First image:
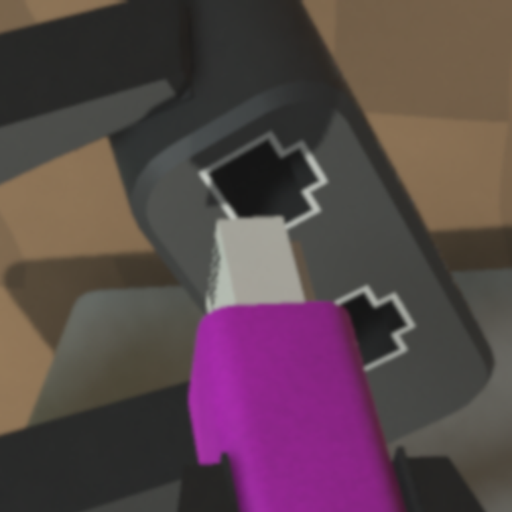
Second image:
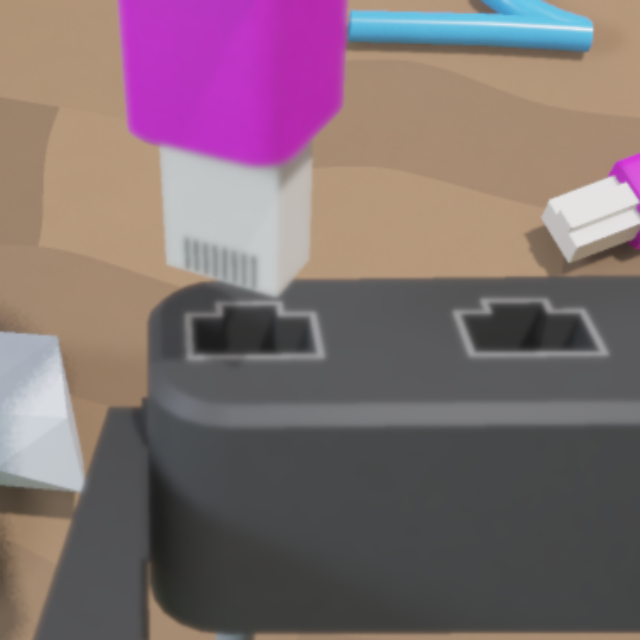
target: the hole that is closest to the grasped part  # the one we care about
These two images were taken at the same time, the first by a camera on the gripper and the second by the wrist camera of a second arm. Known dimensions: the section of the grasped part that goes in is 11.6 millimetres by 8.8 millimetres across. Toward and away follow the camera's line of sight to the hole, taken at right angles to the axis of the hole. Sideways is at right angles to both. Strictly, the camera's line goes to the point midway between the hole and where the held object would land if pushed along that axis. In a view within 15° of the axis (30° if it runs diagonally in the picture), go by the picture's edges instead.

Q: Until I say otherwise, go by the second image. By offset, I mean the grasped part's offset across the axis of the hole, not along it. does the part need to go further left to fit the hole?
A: no
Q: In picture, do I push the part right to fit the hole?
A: Yes
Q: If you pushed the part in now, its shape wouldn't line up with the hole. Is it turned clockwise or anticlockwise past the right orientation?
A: It's turned clockwise past it.
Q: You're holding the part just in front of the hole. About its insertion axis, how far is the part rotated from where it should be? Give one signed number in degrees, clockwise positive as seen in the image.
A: +32°
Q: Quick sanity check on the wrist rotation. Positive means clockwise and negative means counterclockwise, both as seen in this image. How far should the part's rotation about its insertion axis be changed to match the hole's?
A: -32°
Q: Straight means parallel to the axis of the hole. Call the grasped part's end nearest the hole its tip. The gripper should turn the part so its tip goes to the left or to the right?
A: So the tip goes to the left.
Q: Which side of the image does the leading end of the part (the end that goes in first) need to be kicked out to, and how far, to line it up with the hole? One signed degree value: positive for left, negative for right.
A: 2°
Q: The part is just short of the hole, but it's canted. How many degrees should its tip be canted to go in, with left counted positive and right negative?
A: +2°
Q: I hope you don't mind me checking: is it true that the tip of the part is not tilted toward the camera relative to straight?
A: Yes
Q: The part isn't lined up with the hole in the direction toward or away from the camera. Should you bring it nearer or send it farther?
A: Farther
